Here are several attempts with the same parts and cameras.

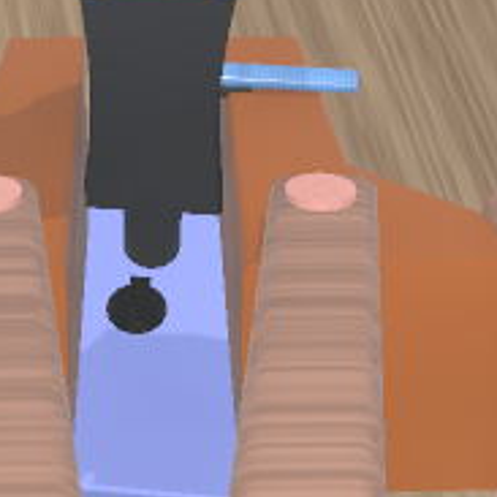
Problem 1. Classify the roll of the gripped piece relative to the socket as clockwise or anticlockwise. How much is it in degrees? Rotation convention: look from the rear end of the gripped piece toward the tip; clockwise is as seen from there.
anticlockwise, 3 degrees
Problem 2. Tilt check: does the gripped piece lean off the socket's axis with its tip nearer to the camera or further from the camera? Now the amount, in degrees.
nearer, 1 degree
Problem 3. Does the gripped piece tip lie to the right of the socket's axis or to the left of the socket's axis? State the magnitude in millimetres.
right, 1.3 mm
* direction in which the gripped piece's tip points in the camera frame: [-0.04, 0.66, 0.75]

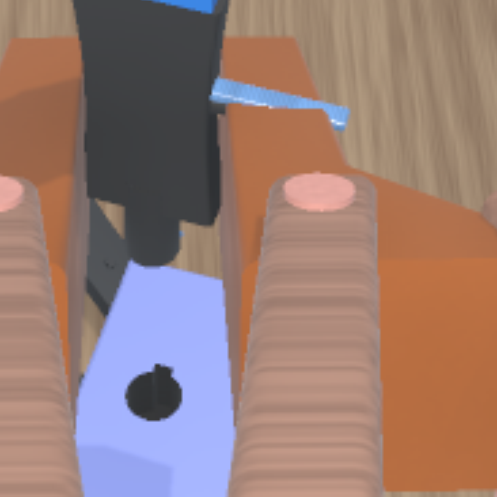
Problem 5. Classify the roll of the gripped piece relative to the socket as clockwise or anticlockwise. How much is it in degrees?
0 degrees
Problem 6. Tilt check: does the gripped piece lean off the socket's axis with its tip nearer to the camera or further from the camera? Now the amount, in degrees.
0 degrees
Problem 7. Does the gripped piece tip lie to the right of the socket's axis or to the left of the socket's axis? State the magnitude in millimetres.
0.0 mm
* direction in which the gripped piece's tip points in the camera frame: [-0.02, 0.64, 0.76]

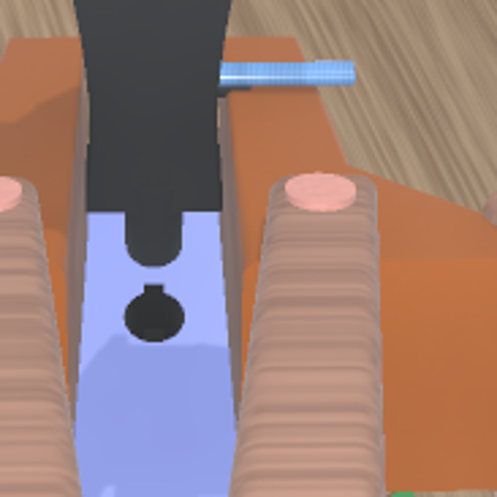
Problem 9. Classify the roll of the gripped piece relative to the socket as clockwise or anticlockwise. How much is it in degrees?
0 degrees
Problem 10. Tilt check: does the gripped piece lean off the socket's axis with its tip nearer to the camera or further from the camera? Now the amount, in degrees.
0 degrees
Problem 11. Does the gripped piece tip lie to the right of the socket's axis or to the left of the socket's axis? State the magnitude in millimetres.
0.0 mm
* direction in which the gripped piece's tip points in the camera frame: [-0.02, 0.64, 0.77]

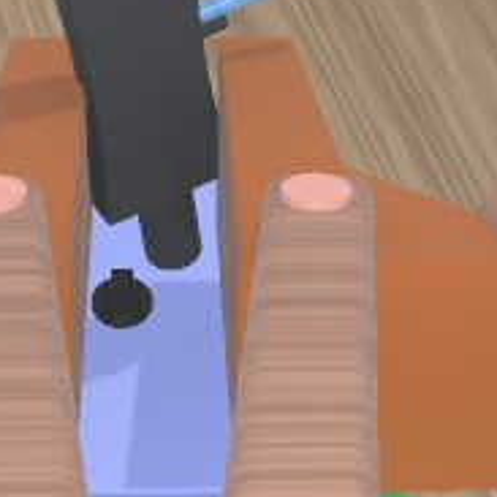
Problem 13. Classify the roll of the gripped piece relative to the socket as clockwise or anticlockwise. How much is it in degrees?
anticlockwise, 28 degrees
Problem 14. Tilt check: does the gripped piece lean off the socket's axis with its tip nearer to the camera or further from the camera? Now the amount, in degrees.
nearer, 12 degrees
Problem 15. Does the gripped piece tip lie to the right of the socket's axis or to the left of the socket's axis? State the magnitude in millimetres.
right, 4.4 mm
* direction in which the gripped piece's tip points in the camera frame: [0.12, 0.78, 0.61]

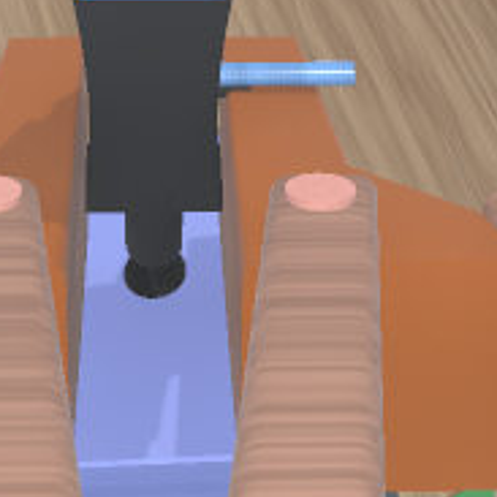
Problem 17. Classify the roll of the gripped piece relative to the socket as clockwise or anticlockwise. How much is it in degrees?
anticlockwise, 1 degree
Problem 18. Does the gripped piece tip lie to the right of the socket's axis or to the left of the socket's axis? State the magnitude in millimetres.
right, 0.4 mm
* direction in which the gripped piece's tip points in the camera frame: [-0.02, 0.64, 0.77]

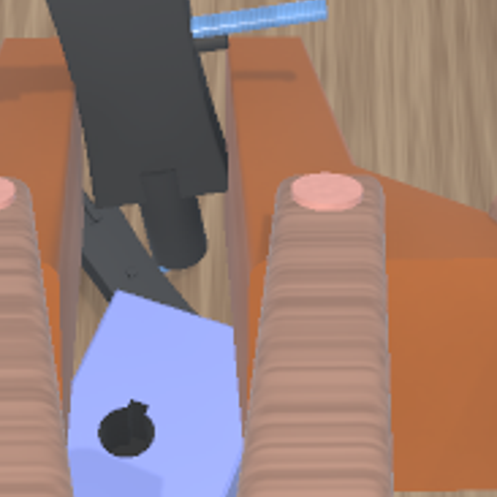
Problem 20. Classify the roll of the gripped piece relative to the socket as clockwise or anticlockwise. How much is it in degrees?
anticlockwise, 22 degrees
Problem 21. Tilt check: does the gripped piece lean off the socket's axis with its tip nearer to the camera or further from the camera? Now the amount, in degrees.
nearer, 14 degrees
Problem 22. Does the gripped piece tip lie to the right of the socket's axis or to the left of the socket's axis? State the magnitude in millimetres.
right, 5.1 mm
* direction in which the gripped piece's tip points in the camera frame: [0.17, 0.79, 0.59]

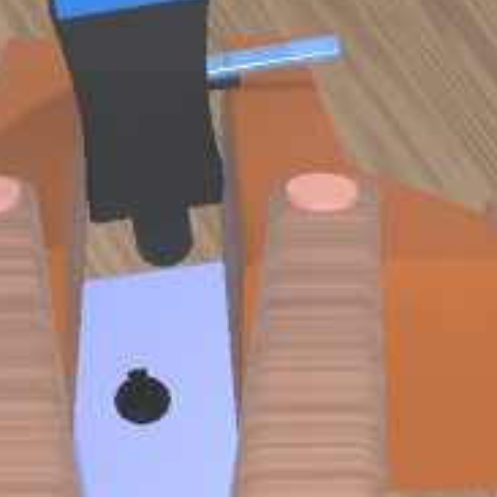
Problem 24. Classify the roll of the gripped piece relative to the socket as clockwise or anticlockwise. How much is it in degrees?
clockwise, 2 degrees
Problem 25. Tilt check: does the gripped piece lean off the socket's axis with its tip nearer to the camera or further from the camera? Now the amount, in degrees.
further, 1 degree
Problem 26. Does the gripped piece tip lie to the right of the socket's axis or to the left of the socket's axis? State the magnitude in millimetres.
right, 2.1 mm
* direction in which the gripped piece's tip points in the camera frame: [0.07, 0.62, 0.78]

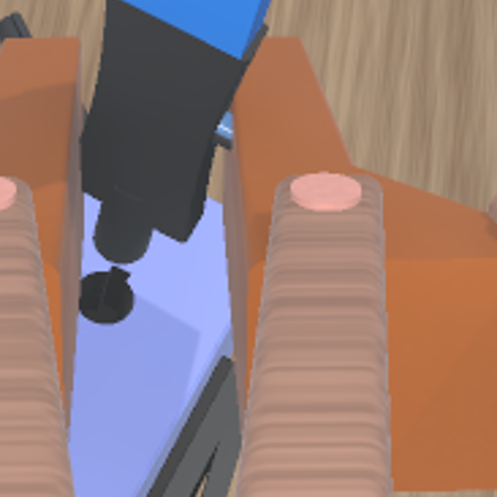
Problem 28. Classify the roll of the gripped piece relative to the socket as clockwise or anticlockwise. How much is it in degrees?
0 degrees
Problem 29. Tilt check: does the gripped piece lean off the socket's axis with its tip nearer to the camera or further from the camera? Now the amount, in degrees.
0 degrees
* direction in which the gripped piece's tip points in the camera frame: [-0.18, 0.57, 0.80]
